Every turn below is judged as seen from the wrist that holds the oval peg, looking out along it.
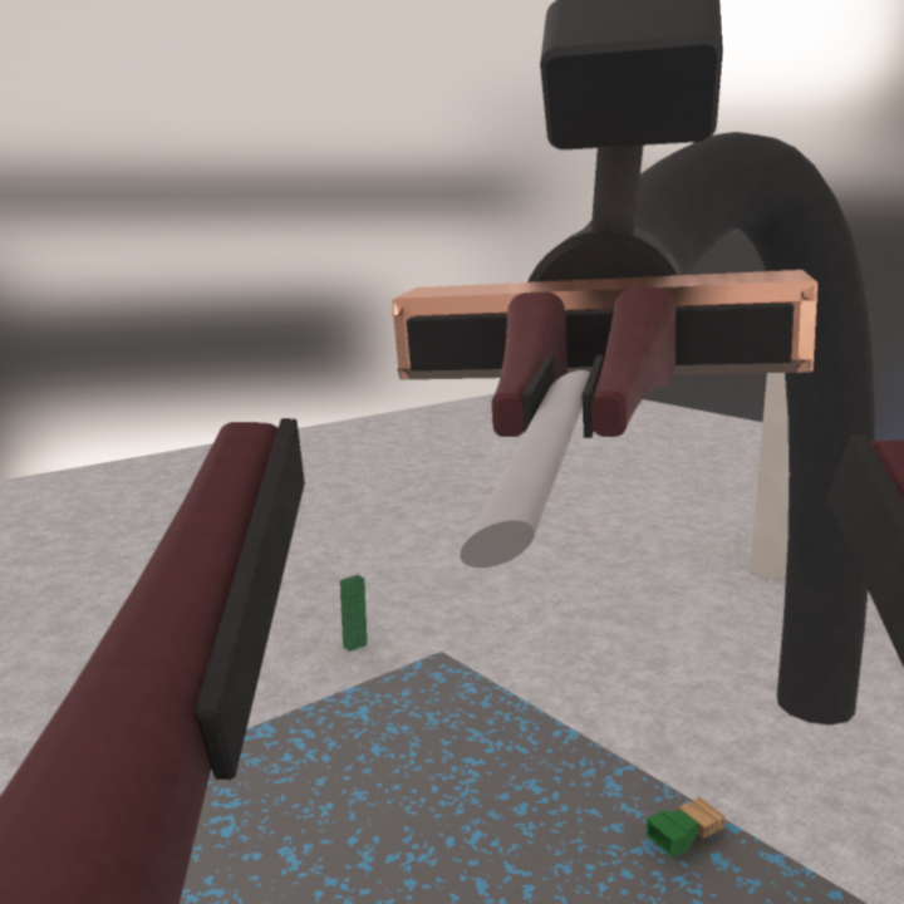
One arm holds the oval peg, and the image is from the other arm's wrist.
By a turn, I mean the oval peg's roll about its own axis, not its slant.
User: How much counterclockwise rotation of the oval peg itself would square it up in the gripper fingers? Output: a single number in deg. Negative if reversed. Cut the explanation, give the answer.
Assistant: 26
